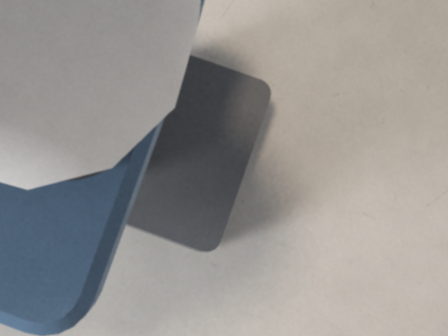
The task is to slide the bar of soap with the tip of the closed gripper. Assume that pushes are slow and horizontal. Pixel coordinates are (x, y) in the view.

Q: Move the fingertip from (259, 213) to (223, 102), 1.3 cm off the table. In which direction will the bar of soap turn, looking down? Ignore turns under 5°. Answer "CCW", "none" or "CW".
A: CCW
